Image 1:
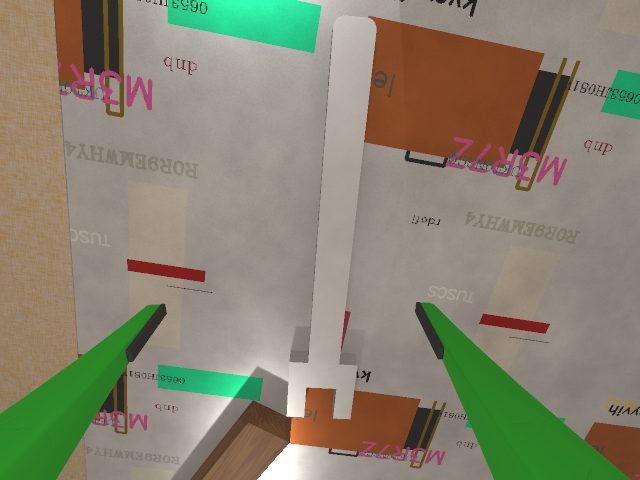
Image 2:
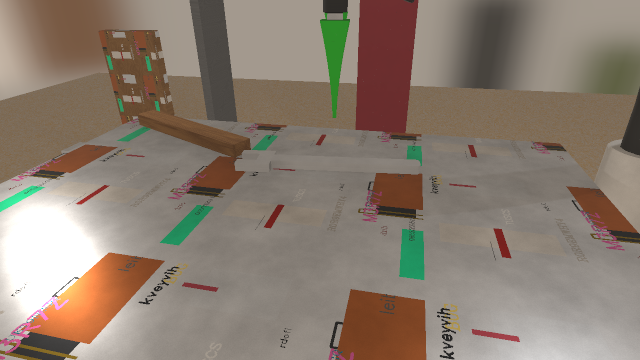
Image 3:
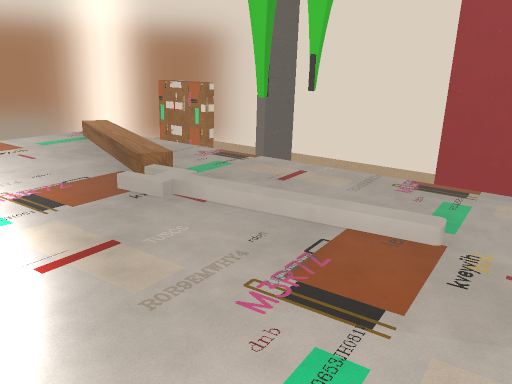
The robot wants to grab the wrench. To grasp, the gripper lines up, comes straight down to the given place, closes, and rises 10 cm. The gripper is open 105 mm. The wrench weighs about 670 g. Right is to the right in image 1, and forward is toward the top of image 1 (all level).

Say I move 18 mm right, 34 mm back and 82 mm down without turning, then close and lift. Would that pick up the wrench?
Yes.

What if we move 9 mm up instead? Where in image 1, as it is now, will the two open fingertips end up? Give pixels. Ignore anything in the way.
(157, 320) and (421, 318)

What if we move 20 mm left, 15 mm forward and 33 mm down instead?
(147, 245) and (361, 244)
